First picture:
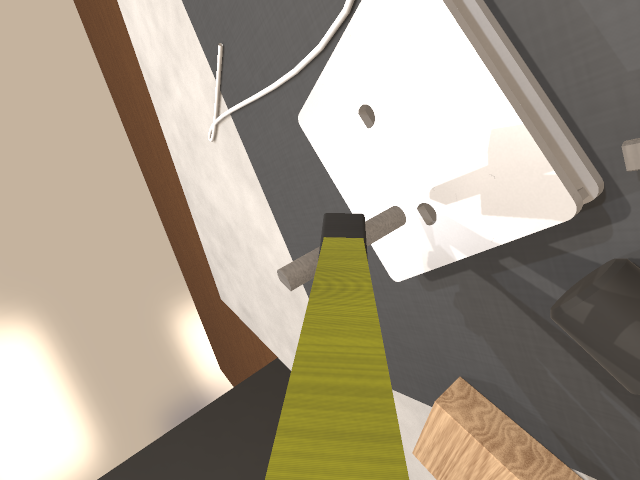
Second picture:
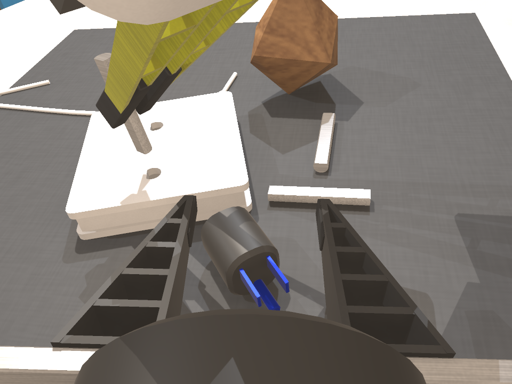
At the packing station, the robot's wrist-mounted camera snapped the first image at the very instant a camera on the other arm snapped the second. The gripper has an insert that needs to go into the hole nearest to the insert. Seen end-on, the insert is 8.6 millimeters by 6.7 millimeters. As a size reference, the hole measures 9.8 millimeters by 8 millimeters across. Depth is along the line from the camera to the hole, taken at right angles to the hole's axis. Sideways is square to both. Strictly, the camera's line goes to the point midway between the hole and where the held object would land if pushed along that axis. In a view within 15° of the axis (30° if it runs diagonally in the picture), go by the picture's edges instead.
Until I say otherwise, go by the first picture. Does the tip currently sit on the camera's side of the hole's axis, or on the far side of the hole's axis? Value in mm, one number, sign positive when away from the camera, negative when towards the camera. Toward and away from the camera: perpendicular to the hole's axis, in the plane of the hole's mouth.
1.4

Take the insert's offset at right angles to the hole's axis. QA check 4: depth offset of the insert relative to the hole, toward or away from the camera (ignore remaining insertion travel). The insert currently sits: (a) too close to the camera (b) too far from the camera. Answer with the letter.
b

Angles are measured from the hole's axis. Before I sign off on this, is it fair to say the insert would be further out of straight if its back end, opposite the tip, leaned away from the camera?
Yes

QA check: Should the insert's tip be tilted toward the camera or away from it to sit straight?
The tip should be tilted 5° away from the camera.

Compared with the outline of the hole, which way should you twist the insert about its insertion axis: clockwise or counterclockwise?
Twist it clockwise.

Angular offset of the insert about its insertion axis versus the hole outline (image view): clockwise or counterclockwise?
counterclockwise
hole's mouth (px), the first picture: x=426, y=214
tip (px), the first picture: x=398, y=215
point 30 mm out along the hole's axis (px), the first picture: x=374, y=244
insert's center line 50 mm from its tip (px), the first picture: x=292, y=276
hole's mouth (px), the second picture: x=152, y=173
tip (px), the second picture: x=144, y=150
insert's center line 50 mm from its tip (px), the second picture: x=105, y=64
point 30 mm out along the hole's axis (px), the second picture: x=136, y=126
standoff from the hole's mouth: 12.2 mm
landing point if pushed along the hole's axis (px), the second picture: x=150, y=168
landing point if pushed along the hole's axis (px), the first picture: x=417, y=204

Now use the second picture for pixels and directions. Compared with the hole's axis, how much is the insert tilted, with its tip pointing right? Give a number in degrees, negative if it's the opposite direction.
5
